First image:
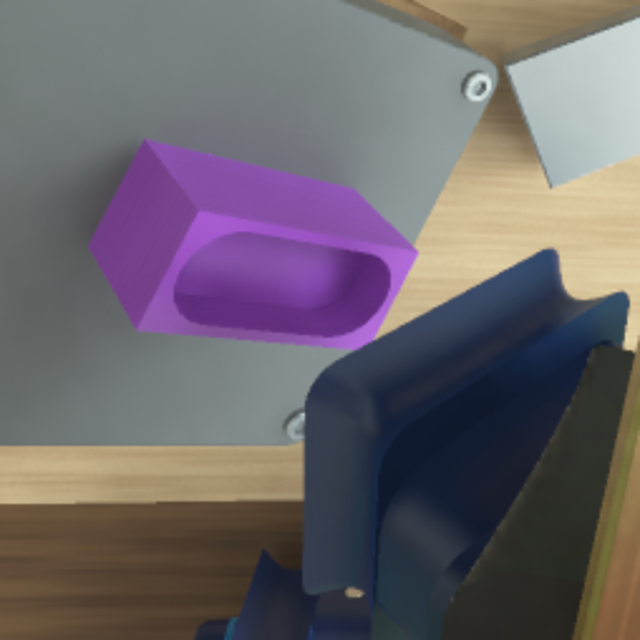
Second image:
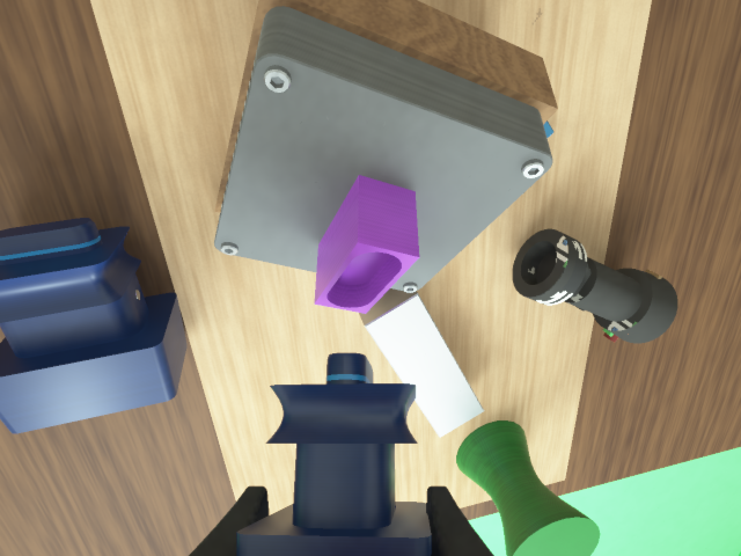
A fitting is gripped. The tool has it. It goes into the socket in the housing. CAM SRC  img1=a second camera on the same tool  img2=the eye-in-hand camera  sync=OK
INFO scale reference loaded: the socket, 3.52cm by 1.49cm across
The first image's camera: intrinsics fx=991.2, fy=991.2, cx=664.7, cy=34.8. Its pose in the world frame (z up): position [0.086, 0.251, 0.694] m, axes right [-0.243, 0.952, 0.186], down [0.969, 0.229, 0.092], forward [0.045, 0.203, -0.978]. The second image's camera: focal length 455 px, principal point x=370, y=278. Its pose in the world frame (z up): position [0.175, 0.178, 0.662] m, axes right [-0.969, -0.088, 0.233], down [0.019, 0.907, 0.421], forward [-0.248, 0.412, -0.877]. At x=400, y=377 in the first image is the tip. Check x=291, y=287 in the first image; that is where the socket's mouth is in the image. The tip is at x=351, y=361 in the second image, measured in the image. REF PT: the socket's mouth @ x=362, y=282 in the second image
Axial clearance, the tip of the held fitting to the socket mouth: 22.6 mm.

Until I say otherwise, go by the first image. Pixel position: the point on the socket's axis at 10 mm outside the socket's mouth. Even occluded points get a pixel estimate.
x=320, y=323
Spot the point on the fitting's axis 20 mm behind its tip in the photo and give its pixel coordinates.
x=499, y=456
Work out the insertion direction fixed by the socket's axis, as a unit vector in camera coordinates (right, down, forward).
[-0.66, -0.34, 0.66]
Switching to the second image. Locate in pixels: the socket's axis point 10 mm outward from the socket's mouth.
x=361, y=312
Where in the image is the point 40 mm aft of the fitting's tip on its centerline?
x=349, y=517
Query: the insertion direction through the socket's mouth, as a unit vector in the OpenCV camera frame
[0.00, -0.86, 0.50]
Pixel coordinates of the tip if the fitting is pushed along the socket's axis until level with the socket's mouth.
x=353, y=292
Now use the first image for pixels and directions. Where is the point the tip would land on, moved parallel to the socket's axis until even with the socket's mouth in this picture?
x=329, y=294
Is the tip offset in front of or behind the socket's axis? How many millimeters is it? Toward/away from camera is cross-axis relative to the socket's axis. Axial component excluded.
Behind, 6 mm
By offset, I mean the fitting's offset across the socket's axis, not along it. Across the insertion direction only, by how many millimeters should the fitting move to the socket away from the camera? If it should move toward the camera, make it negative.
-6 mm
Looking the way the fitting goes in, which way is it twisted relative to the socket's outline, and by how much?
Counterclockwise, 28.4°
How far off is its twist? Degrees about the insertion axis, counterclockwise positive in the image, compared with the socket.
+28.4
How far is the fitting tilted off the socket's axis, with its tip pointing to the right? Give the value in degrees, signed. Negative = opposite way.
-8.5
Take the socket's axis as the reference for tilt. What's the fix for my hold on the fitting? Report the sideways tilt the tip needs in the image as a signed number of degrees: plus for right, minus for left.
8.5°
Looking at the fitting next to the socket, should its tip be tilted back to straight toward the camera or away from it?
Its tip should be tilted back away from the camera.
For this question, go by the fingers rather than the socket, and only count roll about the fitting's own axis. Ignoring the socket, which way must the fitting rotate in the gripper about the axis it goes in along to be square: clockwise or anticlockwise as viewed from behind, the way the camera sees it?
clockwise
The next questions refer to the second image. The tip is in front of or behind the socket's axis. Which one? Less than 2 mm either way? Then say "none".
Behind
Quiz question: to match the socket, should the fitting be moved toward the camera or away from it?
Toward it
